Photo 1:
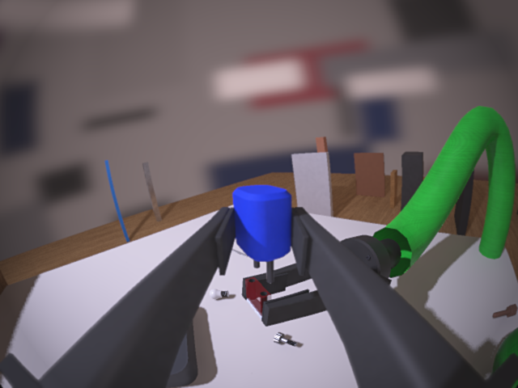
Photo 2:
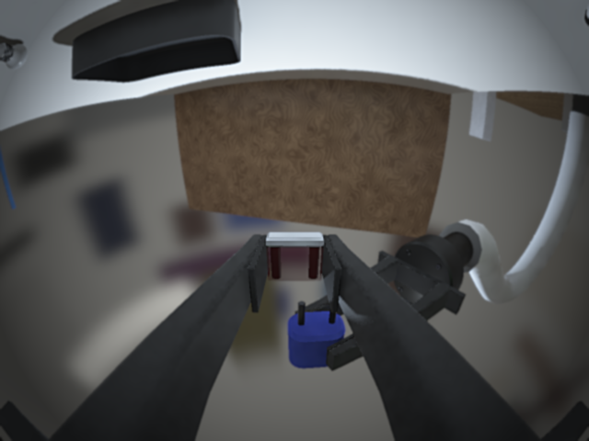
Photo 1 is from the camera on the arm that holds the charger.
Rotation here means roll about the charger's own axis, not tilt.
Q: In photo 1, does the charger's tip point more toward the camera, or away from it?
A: away
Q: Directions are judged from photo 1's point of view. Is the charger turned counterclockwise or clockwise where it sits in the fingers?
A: counterclockwise
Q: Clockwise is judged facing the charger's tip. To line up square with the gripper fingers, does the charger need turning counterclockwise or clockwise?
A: counterclockwise
